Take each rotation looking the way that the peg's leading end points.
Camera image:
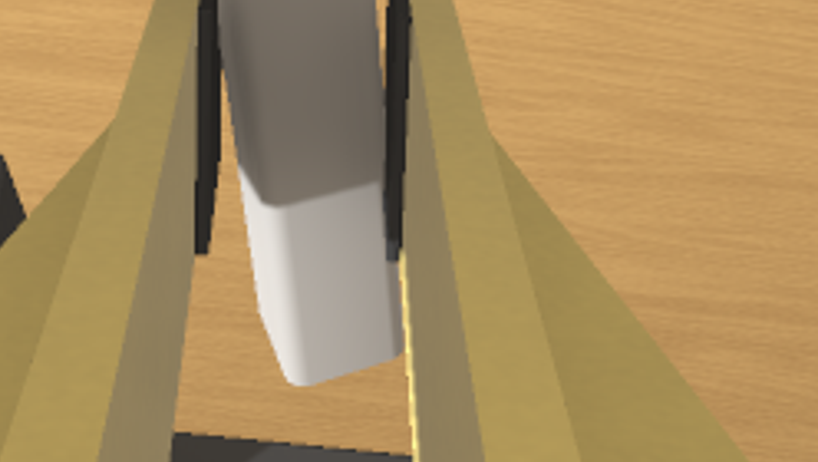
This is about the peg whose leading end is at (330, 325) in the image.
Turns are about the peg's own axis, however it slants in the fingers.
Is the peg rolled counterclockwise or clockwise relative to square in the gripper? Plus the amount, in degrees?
19 degrees counterclockwise
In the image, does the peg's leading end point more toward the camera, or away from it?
Away
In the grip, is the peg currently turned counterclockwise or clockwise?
Counterclockwise
